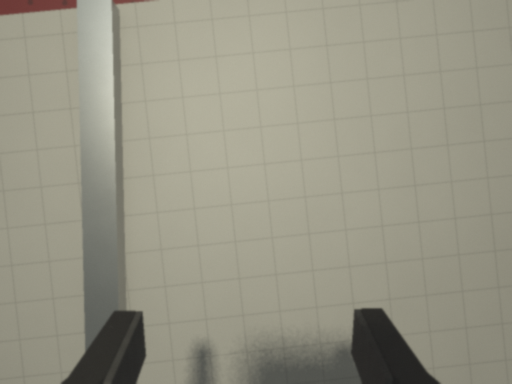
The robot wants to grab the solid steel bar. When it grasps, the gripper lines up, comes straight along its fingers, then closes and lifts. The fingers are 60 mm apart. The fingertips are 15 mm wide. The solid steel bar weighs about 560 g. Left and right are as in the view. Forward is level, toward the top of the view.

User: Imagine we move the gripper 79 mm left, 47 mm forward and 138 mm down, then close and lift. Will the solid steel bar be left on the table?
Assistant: No.
